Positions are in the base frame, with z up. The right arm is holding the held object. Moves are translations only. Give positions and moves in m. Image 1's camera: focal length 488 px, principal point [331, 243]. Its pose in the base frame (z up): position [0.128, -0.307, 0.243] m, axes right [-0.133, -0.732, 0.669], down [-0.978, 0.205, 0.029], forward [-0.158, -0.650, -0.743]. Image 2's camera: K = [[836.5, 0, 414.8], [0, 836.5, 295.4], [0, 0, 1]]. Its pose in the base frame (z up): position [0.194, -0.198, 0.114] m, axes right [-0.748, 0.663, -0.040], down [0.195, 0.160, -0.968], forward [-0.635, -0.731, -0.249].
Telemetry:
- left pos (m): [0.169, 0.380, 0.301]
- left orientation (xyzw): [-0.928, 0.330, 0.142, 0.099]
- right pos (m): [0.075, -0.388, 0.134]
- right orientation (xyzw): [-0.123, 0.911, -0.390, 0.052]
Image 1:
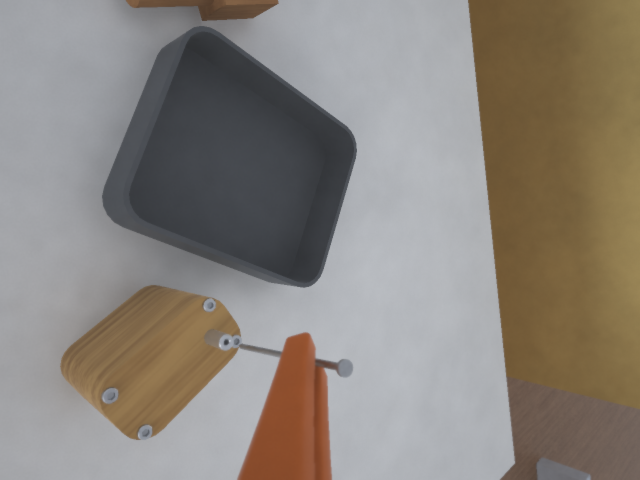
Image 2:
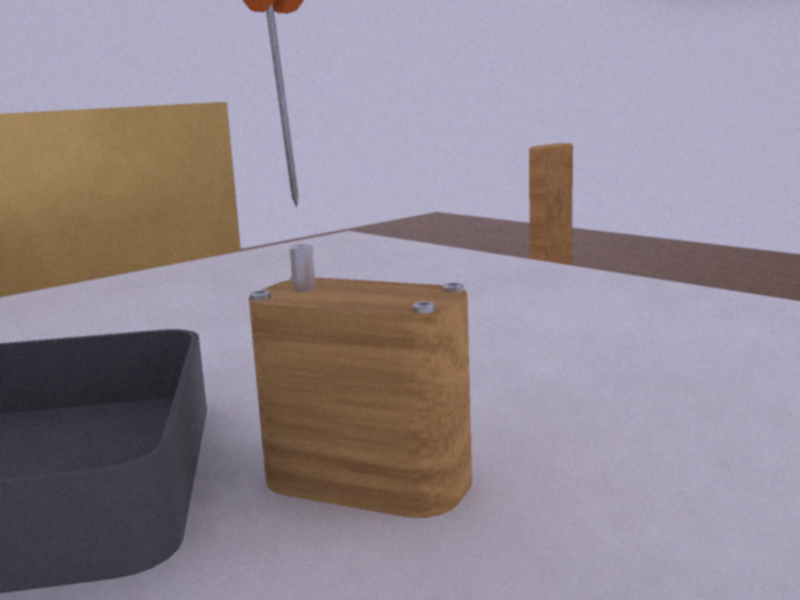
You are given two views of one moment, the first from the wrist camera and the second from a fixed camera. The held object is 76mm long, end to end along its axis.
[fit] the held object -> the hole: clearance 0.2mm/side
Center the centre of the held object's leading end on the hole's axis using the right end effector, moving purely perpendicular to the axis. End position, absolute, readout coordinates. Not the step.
[0.074, -0.389, 0.134]
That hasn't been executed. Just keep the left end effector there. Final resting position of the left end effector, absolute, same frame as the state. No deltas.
[0.169, 0.380, 0.301]
